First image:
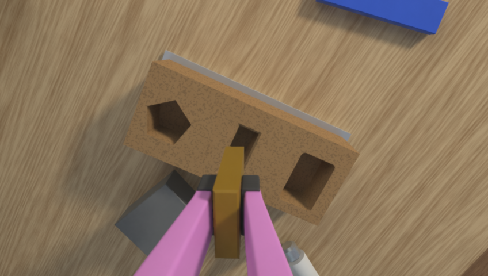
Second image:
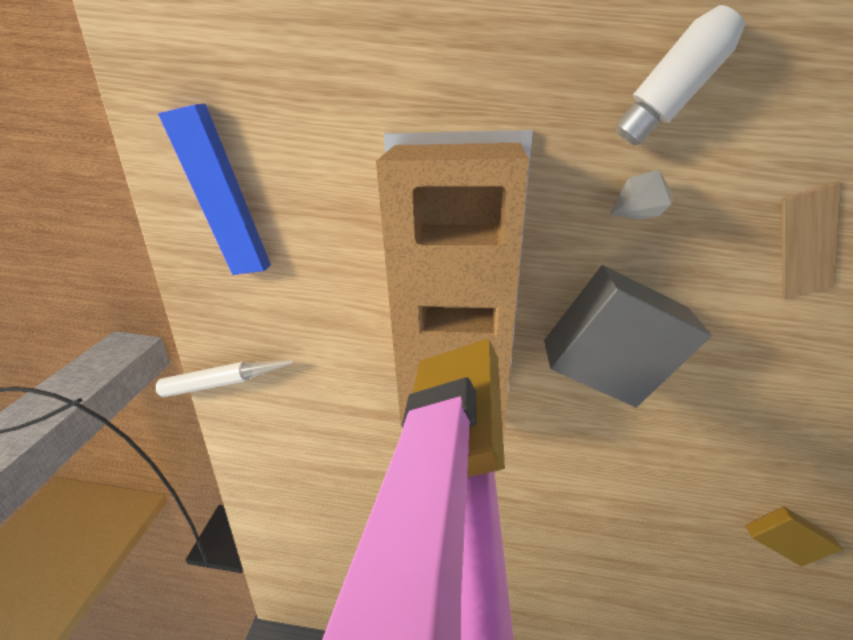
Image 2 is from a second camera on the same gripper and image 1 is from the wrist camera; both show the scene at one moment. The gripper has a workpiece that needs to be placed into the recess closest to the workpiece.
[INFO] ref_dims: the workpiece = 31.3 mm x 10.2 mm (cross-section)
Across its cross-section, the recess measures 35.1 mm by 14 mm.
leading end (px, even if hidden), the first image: (235, 171)
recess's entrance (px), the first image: (238, 153)
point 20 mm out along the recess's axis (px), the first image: (236, 163)
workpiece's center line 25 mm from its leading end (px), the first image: (232, 191)
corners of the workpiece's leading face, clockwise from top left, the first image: (227, 147), (242, 147), (242, 195), (228, 195)
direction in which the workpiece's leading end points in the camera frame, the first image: [0.03, -0.28, 0.96]
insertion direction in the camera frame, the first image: [0.03, -0.27, 0.96]
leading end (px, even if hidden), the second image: (458, 357)
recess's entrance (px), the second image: (457, 321)
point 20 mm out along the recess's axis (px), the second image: (455, 345)
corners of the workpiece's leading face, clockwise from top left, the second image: (422, 360), (487, 339), (495, 355), (431, 375)
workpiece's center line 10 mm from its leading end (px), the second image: (457, 372)
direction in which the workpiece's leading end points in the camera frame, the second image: [0.11, -0.52, 0.85]
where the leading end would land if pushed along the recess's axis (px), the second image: (461, 321)
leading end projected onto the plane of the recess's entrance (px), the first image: (237, 155)
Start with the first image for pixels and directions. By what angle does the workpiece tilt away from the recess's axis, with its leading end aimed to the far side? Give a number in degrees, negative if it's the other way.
0
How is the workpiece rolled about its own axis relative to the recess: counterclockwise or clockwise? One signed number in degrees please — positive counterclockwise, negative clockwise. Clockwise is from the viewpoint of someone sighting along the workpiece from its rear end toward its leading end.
24
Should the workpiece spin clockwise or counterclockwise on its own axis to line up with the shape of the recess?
clockwise
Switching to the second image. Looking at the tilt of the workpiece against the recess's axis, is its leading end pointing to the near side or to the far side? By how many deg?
0°
